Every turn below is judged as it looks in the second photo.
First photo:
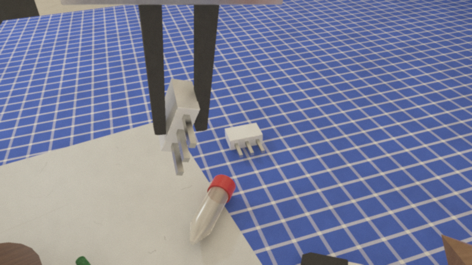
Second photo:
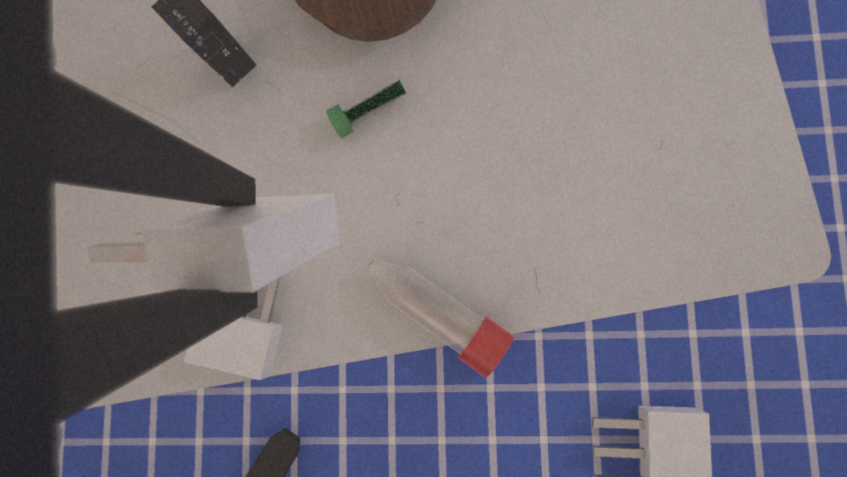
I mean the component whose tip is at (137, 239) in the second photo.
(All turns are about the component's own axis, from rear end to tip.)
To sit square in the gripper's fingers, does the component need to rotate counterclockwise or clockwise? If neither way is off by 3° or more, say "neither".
clockwise
